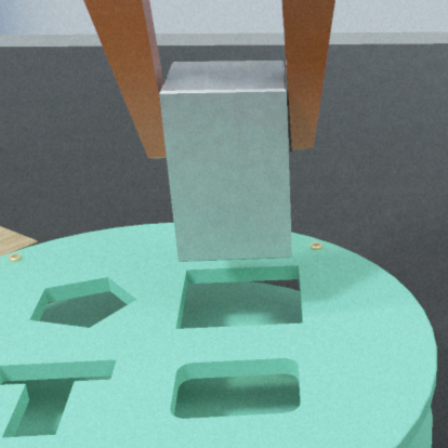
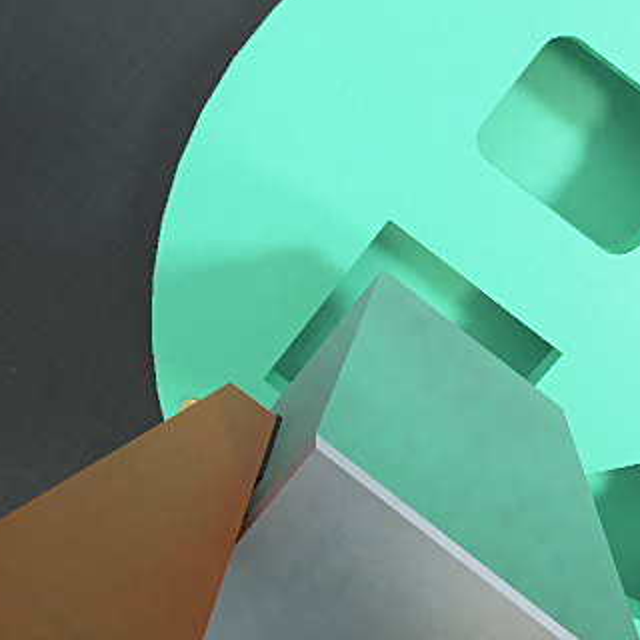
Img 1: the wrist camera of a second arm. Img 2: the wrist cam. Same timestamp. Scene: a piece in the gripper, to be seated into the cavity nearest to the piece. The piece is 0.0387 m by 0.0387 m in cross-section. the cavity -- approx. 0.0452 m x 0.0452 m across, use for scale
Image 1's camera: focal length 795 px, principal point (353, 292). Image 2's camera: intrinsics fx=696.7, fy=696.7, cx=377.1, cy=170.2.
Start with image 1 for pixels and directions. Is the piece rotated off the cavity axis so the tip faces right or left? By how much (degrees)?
left, 0.1°
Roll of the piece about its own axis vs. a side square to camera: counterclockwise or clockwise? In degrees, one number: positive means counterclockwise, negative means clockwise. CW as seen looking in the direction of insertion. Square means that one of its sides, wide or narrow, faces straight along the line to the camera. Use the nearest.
-3.4
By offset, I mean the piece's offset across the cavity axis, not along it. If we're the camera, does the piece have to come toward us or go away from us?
away from us
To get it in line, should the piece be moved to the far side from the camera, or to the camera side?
To the far side from the camera, 1 mm.
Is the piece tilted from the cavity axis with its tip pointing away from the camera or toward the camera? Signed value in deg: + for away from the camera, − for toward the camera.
0.0
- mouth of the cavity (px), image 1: (241, 294)
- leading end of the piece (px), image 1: (237, 236)
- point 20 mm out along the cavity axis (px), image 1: (238, 247)
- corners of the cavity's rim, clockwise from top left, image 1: (186, 269), (298, 265), (303, 323), (175, 329)
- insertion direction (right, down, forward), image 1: [-0.01, 0.87, 0.49]
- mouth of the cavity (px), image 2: (408, 367)
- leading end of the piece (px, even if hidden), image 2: (403, 418)
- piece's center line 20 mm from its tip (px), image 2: (393, 482)
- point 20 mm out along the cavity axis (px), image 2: (401, 410)
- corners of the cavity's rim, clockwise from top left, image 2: (389, 218), (563, 353), (427, 508), (262, 379)
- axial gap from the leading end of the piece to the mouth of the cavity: 25 mm
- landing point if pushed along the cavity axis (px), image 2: (412, 362)
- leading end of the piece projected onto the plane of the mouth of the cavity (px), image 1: (241, 296)
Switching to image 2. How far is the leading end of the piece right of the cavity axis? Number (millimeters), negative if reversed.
0
